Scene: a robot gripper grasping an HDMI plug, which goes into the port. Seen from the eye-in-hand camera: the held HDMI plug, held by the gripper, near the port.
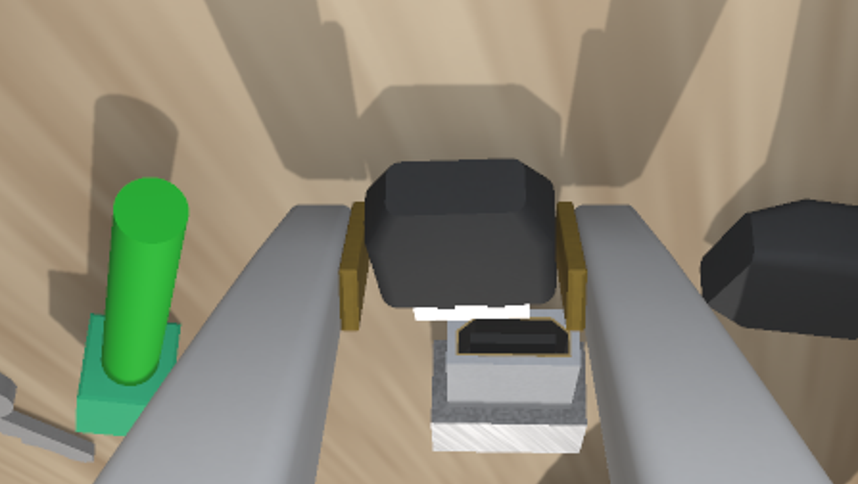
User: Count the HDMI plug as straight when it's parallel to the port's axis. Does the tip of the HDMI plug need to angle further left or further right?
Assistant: Further left
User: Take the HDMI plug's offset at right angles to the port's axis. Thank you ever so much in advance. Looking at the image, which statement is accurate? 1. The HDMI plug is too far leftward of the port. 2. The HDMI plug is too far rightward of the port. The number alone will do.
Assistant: 1
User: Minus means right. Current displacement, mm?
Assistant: 5 mm
